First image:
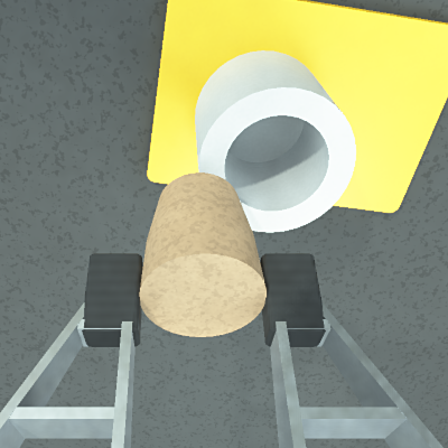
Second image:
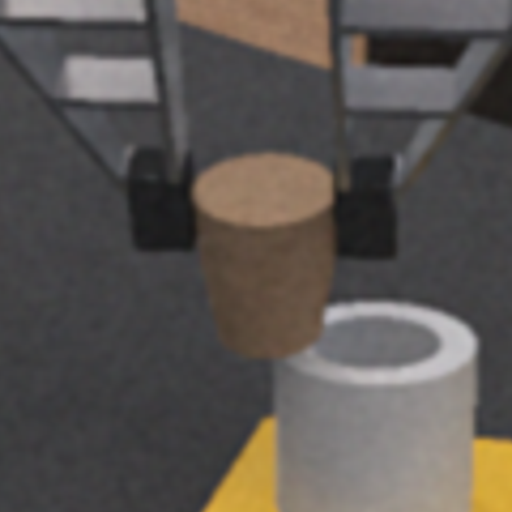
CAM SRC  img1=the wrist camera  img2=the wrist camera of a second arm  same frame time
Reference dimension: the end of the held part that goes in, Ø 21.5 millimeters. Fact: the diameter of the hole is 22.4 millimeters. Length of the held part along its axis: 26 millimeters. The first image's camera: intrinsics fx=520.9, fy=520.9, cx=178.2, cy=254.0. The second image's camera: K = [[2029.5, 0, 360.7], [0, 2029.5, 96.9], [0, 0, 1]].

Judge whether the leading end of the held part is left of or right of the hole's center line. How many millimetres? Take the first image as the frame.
Left, 18.0 mm

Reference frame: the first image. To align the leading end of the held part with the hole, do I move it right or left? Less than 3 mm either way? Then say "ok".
Right

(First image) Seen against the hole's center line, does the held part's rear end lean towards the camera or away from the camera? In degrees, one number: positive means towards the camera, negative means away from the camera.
-10

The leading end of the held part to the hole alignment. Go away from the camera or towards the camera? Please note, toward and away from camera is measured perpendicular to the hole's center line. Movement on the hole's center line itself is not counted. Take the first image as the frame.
Towards

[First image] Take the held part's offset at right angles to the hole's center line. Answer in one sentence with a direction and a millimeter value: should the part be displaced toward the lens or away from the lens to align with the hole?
It should be displaced 2.9 mm toward the lens.

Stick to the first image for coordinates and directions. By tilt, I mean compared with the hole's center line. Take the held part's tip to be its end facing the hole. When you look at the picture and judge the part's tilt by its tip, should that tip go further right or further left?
The tip should go further left.

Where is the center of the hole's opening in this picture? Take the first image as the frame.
(276, 166)

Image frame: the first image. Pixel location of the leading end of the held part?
(198, 205)

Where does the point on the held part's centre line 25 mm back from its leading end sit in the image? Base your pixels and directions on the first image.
(202, 292)

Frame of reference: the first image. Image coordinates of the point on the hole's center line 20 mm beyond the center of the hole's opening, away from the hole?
(293, 212)

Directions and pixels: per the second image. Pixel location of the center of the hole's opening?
(375, 341)

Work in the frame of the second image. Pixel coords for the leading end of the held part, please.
(270, 329)

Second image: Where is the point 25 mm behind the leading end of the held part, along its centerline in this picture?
(265, 197)

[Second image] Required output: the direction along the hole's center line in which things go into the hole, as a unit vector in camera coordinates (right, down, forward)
[-0.01, 0.96, 0.29]

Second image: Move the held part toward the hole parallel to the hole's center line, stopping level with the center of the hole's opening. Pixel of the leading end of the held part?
(270, 355)

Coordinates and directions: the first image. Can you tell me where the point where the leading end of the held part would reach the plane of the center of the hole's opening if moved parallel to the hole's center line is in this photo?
(198, 195)
